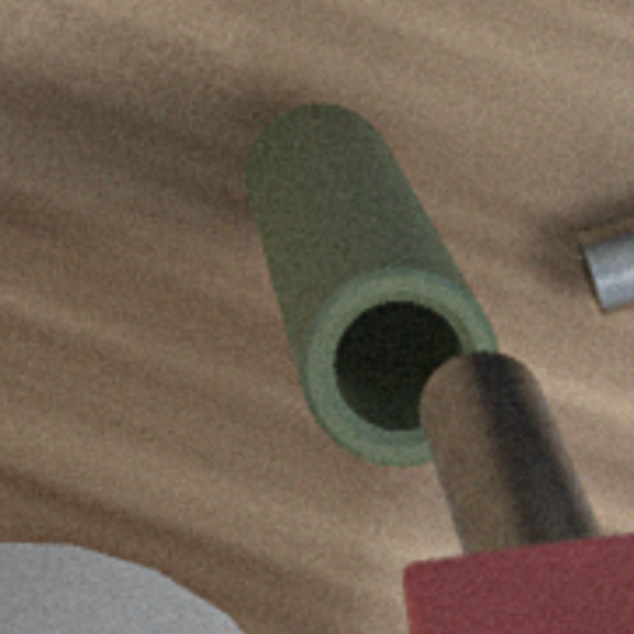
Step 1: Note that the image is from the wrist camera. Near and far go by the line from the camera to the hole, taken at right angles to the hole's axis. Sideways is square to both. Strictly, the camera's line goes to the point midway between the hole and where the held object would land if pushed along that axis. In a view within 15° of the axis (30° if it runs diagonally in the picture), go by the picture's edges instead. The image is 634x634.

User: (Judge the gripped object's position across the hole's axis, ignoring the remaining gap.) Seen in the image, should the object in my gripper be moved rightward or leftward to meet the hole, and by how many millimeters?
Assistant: Leftward, 2.9 mm
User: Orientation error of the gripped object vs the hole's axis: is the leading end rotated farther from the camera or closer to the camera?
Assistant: Closer
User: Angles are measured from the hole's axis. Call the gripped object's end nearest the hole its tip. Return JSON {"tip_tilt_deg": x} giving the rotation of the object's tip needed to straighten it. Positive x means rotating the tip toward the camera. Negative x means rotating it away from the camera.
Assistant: {"tip_tilt_deg": -11.2}
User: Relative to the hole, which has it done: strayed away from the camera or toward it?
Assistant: toward
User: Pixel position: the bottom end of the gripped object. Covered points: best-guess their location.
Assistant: (481, 408)
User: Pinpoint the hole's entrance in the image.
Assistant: (400, 369)
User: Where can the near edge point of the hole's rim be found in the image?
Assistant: (373, 309)
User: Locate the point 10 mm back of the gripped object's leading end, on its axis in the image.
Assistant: (521, 514)
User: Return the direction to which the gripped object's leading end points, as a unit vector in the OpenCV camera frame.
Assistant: [-0.01, -0.23, 0.97]
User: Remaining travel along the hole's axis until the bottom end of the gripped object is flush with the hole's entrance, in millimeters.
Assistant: 16.3 mm
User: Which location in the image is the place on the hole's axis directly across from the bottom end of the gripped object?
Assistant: (439, 460)
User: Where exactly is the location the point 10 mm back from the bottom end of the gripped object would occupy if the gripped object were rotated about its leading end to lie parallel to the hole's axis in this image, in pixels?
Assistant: (514, 472)
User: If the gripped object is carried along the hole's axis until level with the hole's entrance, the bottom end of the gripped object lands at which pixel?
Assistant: (438, 323)
